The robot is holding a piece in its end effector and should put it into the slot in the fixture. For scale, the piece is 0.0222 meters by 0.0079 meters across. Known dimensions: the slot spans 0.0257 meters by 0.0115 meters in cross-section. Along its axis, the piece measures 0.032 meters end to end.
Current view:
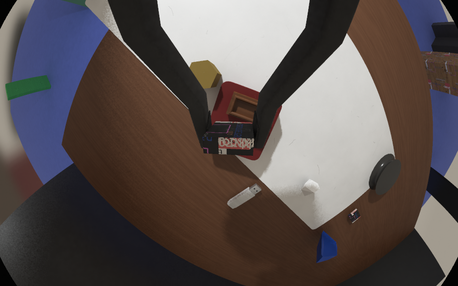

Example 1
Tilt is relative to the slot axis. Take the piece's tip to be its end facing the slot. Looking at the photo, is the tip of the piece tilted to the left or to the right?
To the right.
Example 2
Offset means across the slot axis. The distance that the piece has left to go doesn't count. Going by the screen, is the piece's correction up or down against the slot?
The correction is up on the screen.
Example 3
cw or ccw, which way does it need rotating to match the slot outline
cw
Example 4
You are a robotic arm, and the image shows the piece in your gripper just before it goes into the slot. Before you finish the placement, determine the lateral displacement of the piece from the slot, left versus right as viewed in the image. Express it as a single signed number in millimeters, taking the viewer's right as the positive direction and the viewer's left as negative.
-11.4 mm
